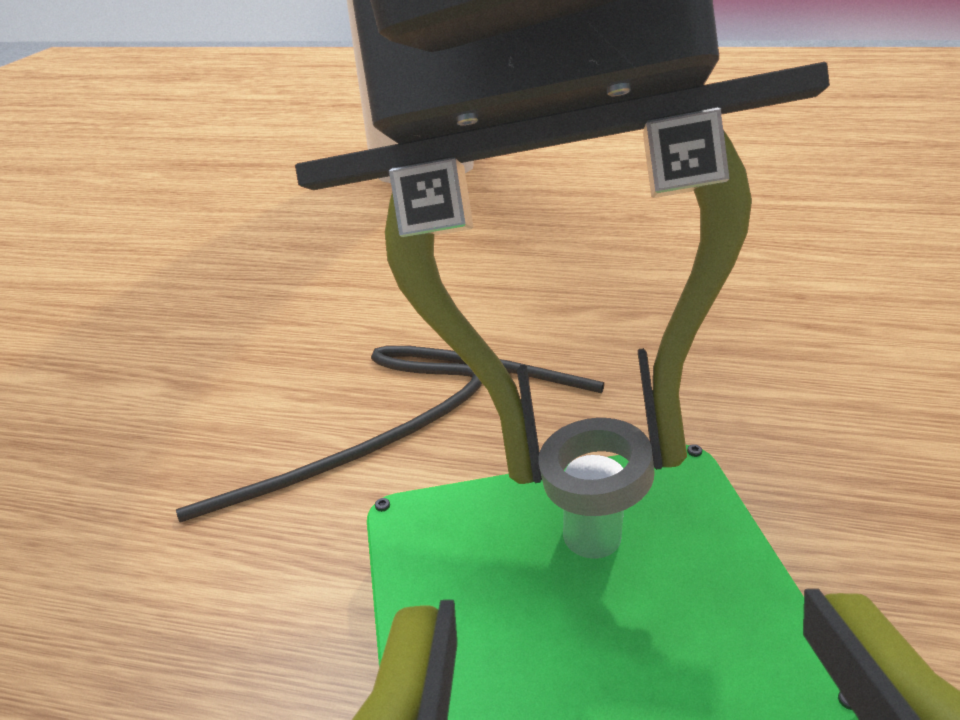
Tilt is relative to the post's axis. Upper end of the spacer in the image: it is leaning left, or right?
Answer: left

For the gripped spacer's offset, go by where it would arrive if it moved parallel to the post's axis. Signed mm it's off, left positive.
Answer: -1 mm

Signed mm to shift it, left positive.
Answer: 1 mm

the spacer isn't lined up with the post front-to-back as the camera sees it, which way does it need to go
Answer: back, away from the camera
